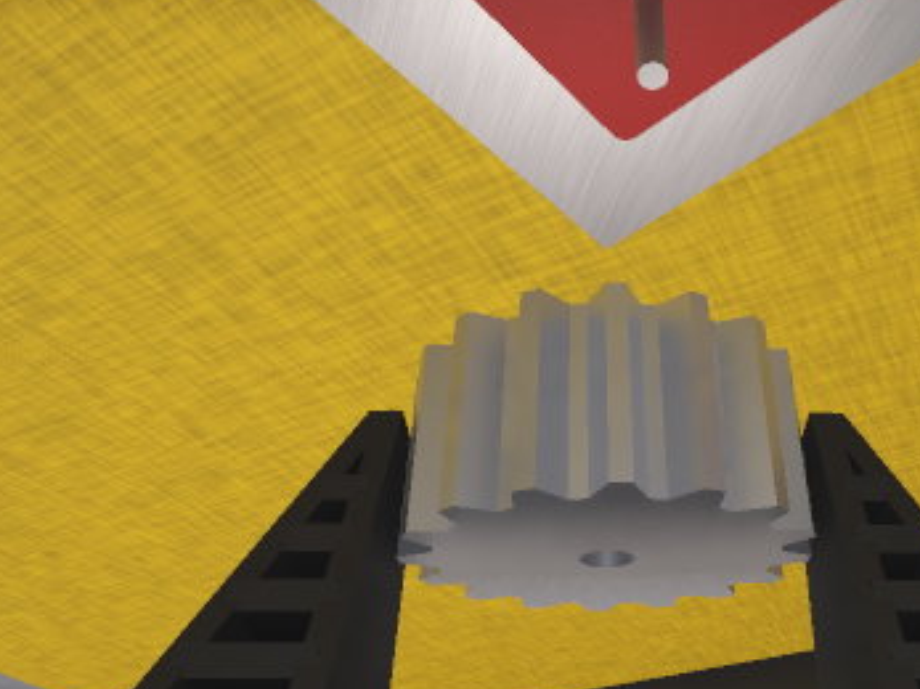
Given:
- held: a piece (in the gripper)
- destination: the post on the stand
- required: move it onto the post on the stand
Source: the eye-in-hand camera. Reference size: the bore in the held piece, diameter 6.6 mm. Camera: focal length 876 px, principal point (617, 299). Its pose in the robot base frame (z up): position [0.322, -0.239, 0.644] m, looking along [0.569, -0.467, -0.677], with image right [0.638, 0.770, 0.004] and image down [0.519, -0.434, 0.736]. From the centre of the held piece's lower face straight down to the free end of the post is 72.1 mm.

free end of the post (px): (652, 76)
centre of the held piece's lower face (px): (604, 385)
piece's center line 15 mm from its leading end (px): (606, 496)
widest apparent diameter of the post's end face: 31 px
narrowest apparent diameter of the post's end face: 27 px
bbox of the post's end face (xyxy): [637, 62, 668, 89]
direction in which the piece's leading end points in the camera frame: [-0.02, -0.84, 0.55]
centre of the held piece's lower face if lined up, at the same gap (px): (670, 386)
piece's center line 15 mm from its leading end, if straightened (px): (603, 487)
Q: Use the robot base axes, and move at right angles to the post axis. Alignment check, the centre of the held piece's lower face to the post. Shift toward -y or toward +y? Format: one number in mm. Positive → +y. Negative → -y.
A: 6.5
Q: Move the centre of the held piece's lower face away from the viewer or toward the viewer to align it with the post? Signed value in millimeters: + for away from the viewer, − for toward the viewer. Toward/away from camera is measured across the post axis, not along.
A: 0.5
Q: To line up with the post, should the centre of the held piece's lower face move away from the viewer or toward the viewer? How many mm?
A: 0.5 mm away
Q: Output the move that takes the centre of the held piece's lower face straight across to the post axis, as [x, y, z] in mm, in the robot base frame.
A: [5.7, 6.5, 0.0]
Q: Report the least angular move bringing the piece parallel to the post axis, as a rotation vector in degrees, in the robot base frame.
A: [-5, -8, 0]
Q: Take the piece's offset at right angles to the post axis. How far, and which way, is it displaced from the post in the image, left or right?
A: 8.6 mm left
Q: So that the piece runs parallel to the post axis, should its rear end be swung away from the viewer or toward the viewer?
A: toward
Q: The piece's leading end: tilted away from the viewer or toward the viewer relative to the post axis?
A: toward
